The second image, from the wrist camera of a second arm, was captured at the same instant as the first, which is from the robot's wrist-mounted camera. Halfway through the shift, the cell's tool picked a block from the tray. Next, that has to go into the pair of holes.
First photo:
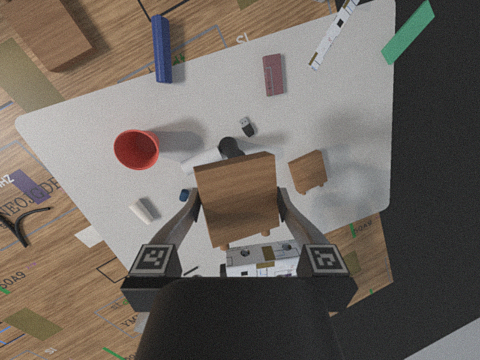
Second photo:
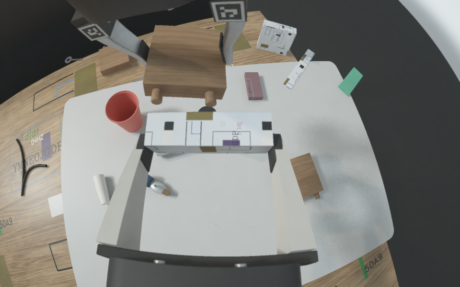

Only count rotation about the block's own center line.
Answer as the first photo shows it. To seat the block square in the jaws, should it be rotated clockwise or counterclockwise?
Clockwise
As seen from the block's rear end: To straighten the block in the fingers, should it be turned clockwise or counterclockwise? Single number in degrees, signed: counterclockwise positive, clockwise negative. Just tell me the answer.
-19
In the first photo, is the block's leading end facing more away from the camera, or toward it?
Away
